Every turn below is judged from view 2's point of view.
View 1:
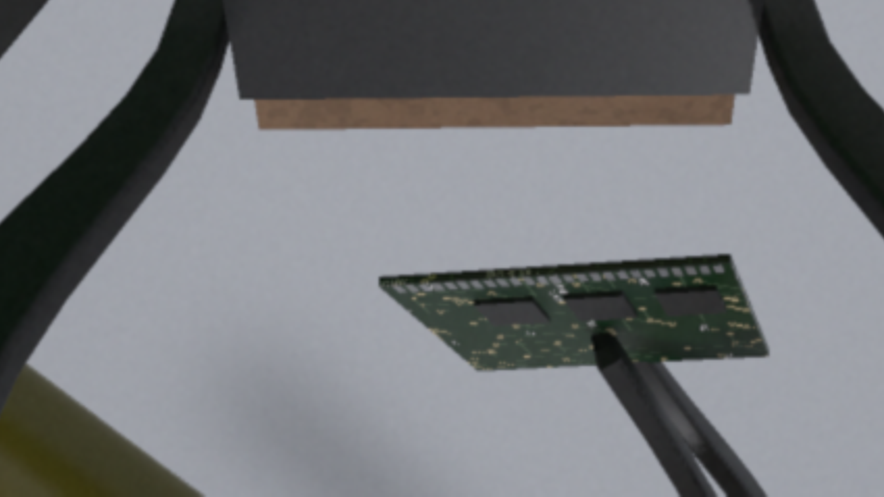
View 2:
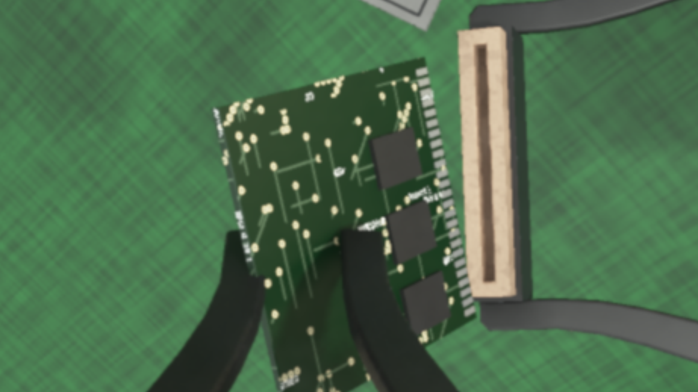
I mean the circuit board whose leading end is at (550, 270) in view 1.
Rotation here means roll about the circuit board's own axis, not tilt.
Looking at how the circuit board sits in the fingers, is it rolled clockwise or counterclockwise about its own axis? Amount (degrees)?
counterclockwise, 17°
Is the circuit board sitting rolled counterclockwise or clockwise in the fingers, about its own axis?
counterclockwise
